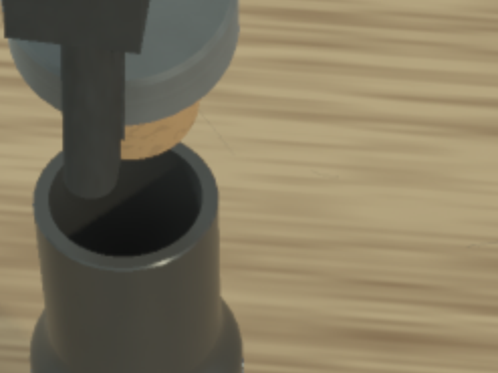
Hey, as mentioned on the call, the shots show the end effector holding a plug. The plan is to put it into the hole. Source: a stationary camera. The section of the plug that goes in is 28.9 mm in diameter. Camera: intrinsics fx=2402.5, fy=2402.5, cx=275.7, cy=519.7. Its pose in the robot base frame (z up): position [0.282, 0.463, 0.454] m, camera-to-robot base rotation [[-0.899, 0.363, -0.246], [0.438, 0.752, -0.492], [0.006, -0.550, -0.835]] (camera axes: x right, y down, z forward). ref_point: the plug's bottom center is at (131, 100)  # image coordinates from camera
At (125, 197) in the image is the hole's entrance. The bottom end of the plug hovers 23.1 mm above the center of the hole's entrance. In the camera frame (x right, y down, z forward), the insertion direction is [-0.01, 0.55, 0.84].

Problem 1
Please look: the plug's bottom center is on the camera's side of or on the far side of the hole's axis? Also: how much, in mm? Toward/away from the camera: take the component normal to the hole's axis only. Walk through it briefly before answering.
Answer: Bottom at (131, 100), hole at (125, 197)
Gap along the axis ≈ 23.1 mm
Pushed straight in, it lands at (137, 184)
Its miss has a component of 12.5 px away from the camera
Scale that way ≈ 3.97 px/mm
Offset = 12.5 / 3.97 = 3.1 mm
So: 3.1 mm to the far side
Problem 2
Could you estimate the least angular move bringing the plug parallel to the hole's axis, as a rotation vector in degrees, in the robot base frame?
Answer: [10, -6, 0]
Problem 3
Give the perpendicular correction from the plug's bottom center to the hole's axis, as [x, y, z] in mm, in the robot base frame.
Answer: [3.3, 2.1, 0.0]
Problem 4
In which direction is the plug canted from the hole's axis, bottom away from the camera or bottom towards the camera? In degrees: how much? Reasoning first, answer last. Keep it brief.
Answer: If it were straight, the plug would be seen about 43° from end-on
It's seen about 32° from end-on
Its rear end leans 43 - 32 = 11° towards the camera, so its bottom points away from the camera
So: 11 degrees away
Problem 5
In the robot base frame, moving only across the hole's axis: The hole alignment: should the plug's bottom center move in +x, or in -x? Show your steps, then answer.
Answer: Move right ≈ -2.4 mm, along [-0.93, 0.36, 0.00]
Move away from the camera ≈ -3.1 mm, along [-0.36, -0.93, 0.00]
x: -2.4 × -0.93 + -3.1 × -0.36 = 3.3 mm
So: +x
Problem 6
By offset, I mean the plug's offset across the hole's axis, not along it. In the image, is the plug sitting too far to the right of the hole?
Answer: Yes
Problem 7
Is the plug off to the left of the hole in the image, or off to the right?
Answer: It's off to the right.
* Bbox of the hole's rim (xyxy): [48, 139, 202, 257]
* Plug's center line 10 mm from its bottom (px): (128, 70)
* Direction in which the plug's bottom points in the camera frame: [0.00, 0.37, 0.93]
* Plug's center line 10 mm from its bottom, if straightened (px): (129, 61)
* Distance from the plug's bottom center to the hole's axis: 3.9 mm
